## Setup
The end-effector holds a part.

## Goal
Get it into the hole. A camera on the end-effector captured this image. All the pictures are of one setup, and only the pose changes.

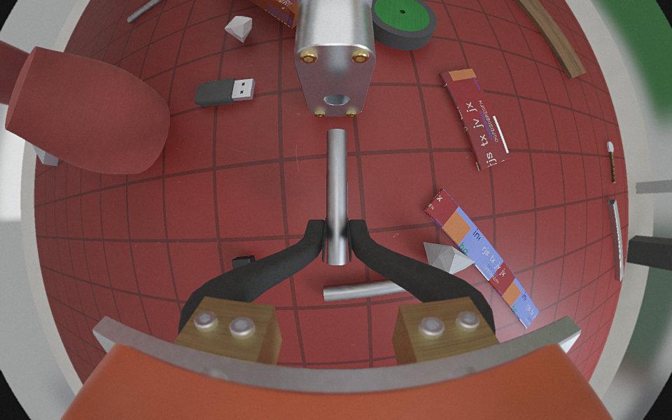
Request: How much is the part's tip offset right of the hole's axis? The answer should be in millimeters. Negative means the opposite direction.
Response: 0.0
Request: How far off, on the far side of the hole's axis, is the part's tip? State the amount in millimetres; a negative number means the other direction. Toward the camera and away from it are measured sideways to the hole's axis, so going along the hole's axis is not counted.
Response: 0.0
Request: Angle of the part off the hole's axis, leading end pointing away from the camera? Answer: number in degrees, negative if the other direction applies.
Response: 0
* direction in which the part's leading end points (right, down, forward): [0.00, -1.00, 0.02]

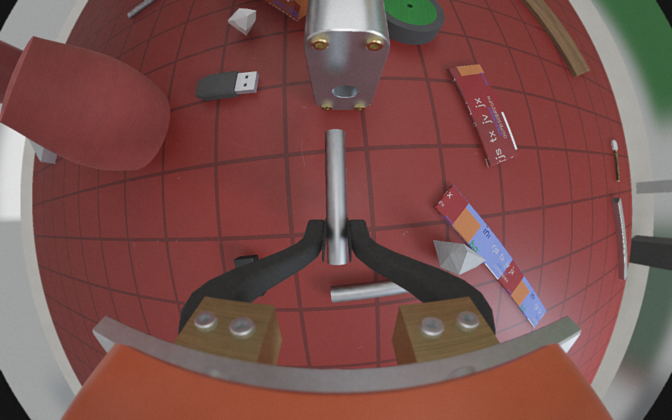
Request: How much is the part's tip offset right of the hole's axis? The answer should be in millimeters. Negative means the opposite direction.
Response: -4.8
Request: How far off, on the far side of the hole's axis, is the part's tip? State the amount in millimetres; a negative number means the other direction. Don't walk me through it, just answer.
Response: +5.9
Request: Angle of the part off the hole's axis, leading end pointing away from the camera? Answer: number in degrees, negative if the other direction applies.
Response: +1
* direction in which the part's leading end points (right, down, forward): [-0.02, -1.00, 0.04]

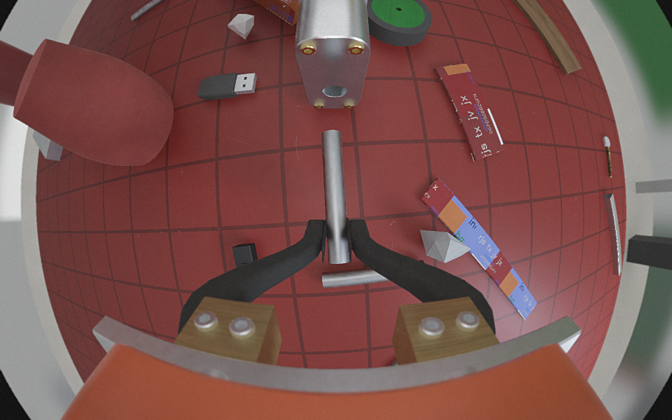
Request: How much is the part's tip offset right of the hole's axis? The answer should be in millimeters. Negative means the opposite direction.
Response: -1.6
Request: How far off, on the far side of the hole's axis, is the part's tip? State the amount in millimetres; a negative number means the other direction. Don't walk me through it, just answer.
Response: -0.1
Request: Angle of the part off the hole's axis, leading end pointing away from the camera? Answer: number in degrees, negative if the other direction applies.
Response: +5
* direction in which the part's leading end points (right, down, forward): [-0.06, -0.99, 0.11]

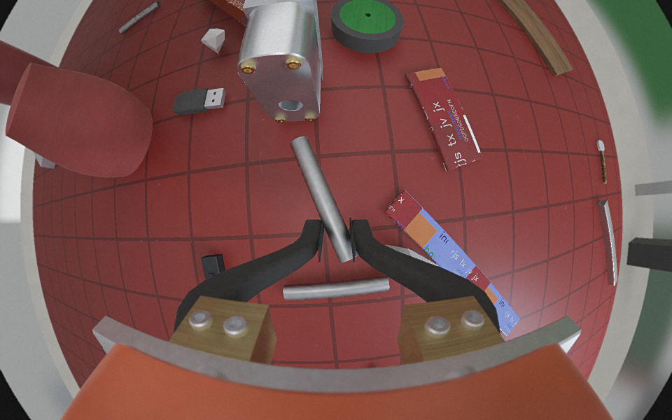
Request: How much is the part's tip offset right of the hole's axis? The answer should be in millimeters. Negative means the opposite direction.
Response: +4.6
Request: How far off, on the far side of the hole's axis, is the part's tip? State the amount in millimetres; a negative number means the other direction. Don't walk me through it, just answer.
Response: +0.1
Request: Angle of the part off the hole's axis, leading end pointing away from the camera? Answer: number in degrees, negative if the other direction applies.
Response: +10
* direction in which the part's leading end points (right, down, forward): [-0.40, -0.91, 0.13]

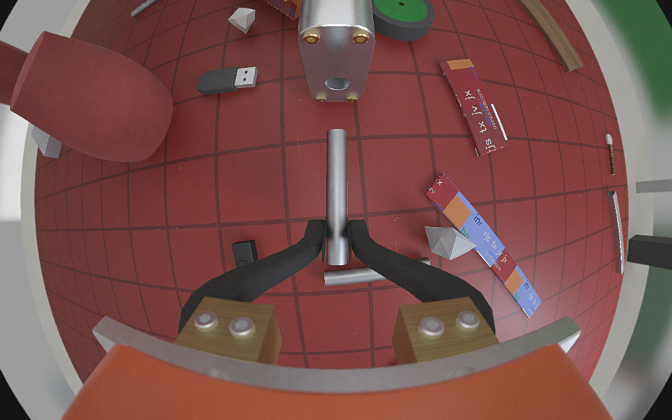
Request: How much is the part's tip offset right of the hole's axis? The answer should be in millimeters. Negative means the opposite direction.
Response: -0.5
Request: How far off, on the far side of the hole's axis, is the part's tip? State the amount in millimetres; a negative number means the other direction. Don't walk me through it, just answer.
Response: -0.3
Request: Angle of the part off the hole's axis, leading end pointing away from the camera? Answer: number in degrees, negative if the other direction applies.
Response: 0
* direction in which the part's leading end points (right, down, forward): [0.00, -1.00, 0.02]

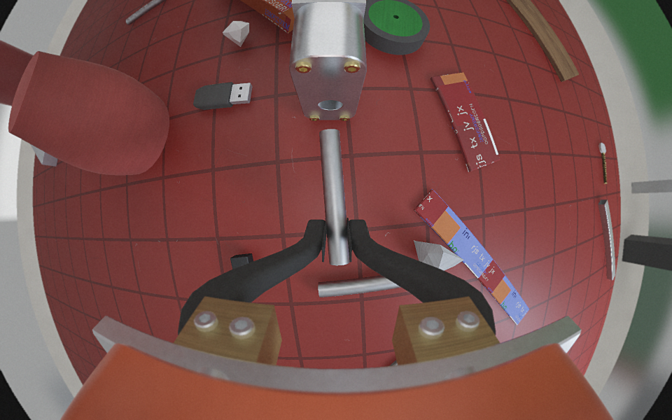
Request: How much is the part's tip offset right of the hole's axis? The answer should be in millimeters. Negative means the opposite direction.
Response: -0.5
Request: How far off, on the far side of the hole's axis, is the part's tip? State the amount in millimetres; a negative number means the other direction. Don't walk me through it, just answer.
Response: -5.8
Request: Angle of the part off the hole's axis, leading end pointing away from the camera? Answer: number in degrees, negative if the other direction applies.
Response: 0
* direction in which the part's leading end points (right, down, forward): [-0.08, -1.00, 0.01]
